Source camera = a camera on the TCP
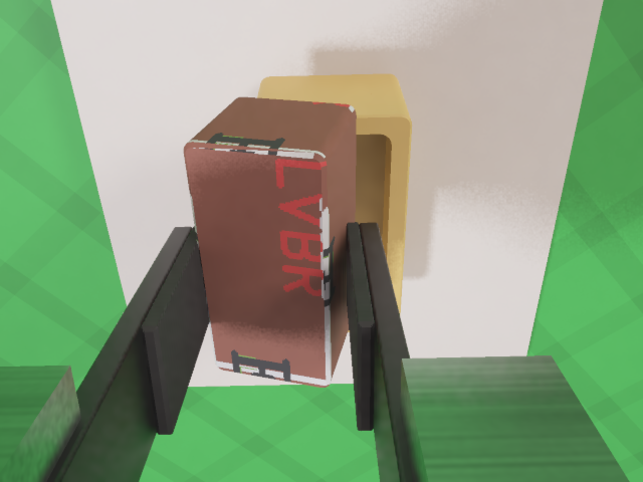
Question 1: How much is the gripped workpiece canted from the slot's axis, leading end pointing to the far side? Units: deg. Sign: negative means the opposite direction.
1
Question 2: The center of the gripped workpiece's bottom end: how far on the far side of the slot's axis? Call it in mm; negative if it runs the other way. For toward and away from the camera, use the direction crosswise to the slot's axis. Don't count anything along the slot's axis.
-11
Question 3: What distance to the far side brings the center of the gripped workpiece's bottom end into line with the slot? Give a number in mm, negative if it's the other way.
11
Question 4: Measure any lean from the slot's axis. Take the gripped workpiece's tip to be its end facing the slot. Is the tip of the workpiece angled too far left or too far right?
Too far right
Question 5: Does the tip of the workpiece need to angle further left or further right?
Further left
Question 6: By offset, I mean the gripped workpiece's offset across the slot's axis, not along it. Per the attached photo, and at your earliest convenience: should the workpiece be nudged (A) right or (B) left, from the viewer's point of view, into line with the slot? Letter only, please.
A
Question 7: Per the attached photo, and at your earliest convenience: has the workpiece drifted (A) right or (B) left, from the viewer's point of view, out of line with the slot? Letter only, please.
B
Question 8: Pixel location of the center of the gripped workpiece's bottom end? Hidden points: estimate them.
[299, 215]
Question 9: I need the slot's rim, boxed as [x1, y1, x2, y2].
[270, 133, 392, 322]
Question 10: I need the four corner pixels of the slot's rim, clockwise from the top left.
[270, 136], [392, 133], [384, 320], [283, 322]
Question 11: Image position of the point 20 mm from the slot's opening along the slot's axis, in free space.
[335, 298]
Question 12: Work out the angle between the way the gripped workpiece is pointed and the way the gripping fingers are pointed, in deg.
18
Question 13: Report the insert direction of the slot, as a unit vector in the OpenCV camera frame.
[-0.01, -0.55, 0.84]
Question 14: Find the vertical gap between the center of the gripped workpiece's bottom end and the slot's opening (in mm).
10
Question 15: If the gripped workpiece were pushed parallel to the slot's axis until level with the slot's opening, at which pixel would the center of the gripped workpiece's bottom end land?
[300, 189]
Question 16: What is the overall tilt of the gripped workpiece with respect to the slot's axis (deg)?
15
